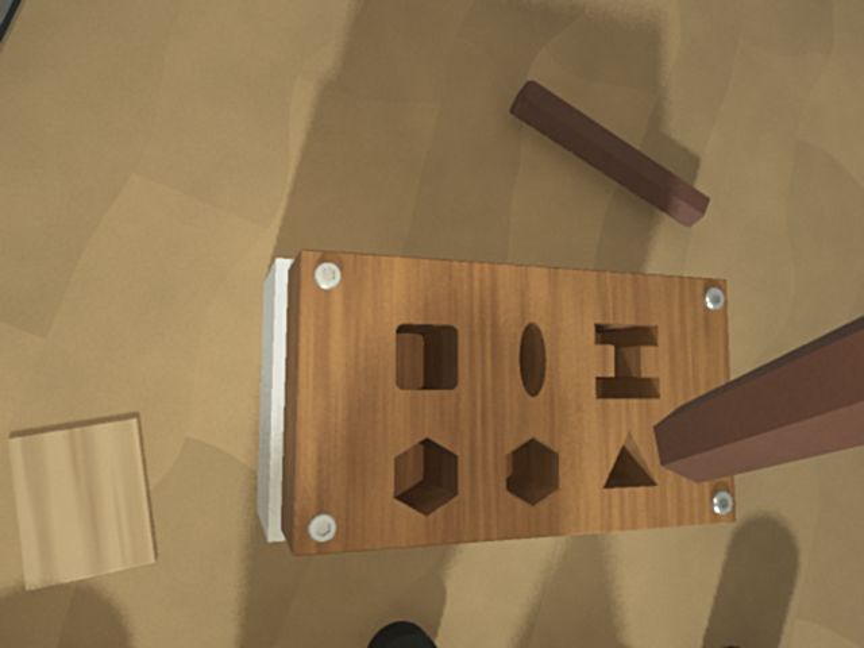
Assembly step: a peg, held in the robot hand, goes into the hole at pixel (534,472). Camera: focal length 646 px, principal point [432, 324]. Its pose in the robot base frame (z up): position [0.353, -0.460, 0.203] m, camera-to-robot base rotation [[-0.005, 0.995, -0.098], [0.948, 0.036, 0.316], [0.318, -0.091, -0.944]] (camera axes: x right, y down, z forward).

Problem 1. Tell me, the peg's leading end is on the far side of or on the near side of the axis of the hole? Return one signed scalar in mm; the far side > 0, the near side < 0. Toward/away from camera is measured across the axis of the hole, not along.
14.4
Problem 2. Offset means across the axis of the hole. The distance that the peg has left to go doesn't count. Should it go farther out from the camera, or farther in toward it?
Farther in toward the camera, 14.4 mm.
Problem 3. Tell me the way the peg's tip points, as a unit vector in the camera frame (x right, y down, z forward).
[-0.10, 0.34, 0.93]
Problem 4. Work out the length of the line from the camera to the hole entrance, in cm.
15.3 cm
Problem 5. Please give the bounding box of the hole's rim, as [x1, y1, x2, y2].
[507, 440, 560, 504]
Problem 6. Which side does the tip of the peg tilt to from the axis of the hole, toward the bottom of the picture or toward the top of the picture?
Down
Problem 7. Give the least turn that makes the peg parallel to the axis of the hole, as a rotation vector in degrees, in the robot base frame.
[-13, 15, 0]
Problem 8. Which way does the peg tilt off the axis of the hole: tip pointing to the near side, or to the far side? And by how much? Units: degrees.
15.3 degrees to the far side
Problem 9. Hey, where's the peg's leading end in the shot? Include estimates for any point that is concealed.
[687, 444]
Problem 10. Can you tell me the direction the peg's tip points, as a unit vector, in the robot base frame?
[0.25, 0.22, -0.94]
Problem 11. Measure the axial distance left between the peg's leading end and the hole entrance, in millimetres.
31.4
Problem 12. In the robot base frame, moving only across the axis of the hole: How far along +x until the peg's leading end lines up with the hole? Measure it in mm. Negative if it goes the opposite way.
8.5
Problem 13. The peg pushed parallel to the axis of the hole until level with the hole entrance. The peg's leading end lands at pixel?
[595, 433]
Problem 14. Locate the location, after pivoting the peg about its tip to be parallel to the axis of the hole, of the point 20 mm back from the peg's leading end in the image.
[772, 454]
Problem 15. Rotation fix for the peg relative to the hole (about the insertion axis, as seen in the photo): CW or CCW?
CW
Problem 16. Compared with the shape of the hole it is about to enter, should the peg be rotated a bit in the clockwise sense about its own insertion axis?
Yes
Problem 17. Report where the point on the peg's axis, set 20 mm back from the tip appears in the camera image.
[744, 423]
